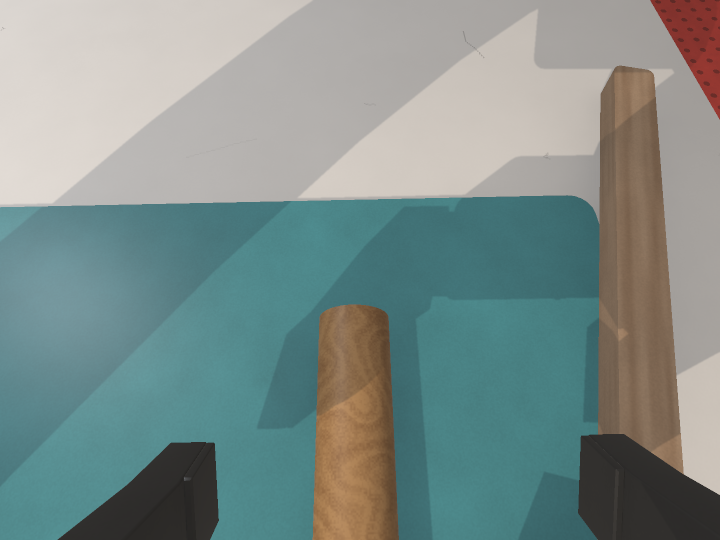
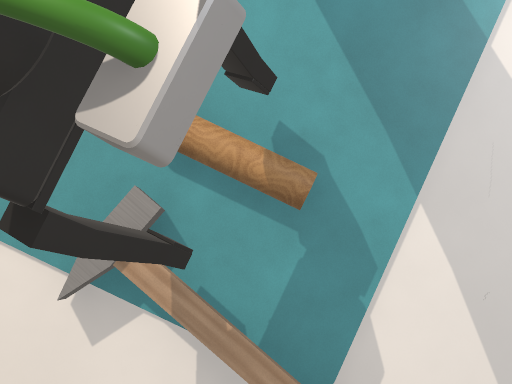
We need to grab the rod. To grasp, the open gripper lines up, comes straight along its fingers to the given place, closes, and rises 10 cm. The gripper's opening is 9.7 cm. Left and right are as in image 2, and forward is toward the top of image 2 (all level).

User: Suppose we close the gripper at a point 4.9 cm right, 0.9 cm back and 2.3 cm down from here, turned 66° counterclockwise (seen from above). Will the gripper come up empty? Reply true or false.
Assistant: true
